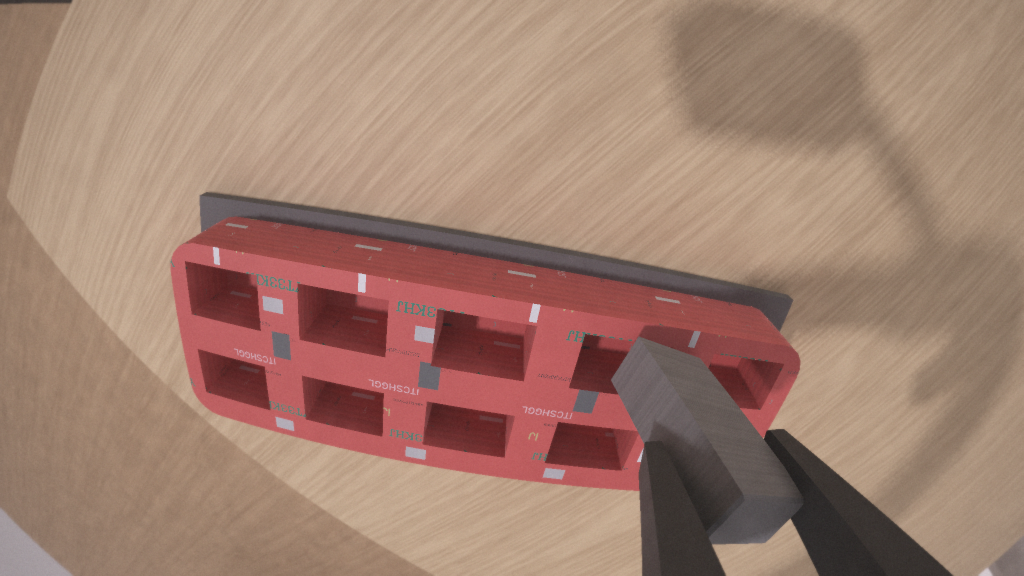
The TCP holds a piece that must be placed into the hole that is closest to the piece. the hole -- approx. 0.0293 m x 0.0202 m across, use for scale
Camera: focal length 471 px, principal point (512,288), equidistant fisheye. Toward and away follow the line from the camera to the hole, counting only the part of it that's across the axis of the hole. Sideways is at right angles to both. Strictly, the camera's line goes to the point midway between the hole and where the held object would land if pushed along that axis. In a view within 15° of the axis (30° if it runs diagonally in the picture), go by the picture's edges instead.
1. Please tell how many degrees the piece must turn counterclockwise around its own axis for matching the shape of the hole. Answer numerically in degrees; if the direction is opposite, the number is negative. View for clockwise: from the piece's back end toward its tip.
15
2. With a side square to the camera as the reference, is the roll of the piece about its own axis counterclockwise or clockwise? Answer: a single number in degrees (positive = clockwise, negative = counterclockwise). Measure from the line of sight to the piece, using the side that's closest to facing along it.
-29
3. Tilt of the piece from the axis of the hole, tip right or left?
left
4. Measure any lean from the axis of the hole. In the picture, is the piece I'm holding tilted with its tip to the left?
Yes
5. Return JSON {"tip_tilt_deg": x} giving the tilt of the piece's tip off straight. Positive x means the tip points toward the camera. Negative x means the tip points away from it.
{"tip_tilt_deg": 5}
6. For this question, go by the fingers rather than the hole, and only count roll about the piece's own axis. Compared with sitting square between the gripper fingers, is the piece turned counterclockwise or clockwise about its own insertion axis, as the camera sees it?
Clockwise
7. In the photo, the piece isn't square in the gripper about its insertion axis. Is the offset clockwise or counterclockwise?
Clockwise
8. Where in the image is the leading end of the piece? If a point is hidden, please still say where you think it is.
(655,367)
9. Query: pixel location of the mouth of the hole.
(621,368)
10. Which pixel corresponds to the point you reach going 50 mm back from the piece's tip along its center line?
(734,489)
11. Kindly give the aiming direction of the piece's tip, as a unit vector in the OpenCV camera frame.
[-0.14, -0.44, 0.89]
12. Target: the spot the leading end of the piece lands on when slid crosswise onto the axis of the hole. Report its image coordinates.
(624,376)
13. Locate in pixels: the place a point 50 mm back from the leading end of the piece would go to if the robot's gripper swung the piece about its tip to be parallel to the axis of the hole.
(705,491)
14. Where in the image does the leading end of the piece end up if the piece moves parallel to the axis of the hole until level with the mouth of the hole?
(652,359)
